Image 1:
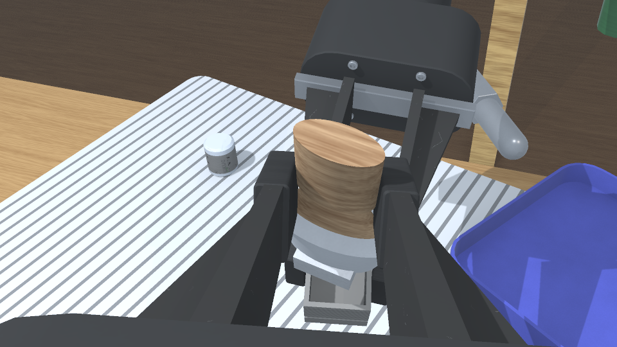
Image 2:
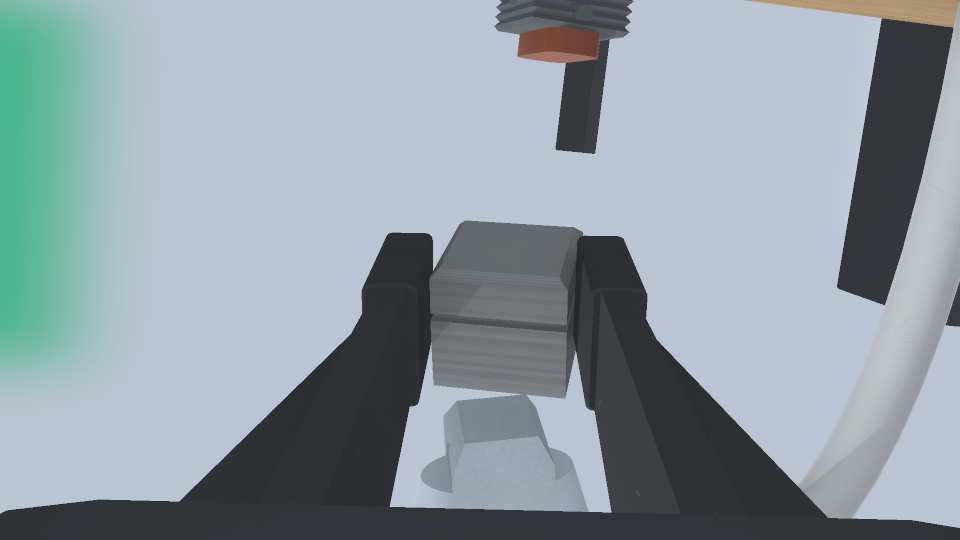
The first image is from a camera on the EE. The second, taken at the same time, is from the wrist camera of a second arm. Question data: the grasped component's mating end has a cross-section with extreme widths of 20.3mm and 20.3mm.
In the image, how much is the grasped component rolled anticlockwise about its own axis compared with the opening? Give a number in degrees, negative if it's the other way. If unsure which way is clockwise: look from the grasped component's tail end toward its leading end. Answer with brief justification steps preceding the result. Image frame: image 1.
Across its leading end, its midline runs from (313, 251) to (351, 266)
Matched to the opening, that would run from (311, 257) to (352, 260)
So it's rolled about 19° clockwise
So: -19
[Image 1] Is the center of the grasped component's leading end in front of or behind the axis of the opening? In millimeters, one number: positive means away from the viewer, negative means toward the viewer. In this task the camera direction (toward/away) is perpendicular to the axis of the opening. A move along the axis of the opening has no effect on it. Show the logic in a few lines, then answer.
Image 1: leading end at (332, 259), opening at (338, 276)
Image 2: leading end at (496, 418), opening at (510, 356)
Let g be the gap along the axis, d the offset away from image 1's camera, and s the offset to the right in image 1
s ≈ -2.8 mm
In image 1 it looks 5.7 mm out along the axis: 0.33 g + 0.94 d + 0.02 s = 5.7
In image 2 it looks 12.5 mm out along the axis: 0.85 g + 0.53 d + 0.09 s = 12.5
Solving: g = 14.3 mm, d = 1.1 mm
So: +1.1
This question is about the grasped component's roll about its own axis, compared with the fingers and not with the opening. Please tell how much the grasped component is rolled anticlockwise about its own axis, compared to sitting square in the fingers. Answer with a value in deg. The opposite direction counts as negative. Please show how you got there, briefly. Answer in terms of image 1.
Across its leading end, its midline runs from (313, 251) to (351, 266)
Square in the fingers, that would run from (311, 257) to (352, 260)
So it's rolled about 19° clockwise
So: -19
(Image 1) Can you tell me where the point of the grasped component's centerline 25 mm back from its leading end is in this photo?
(333, 231)
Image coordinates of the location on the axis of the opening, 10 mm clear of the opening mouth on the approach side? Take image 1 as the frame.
(339, 266)
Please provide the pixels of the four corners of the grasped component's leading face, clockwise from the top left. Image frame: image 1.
(321, 234), (358, 248), (343, 285), (305, 269)
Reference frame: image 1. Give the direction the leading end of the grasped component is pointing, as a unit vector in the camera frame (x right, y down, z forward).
[0.02, 0.49, 0.87]
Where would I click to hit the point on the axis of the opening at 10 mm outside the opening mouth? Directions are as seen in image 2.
(510, 398)
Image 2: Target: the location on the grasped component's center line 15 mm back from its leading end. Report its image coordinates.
(497, 476)
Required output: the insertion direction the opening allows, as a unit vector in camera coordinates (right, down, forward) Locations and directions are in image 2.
[-0.02, -0.89, -0.45]
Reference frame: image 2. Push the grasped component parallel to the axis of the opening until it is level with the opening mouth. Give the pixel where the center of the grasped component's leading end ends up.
(495, 358)
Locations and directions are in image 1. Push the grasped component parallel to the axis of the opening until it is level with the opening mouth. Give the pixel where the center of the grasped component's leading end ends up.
(331, 272)
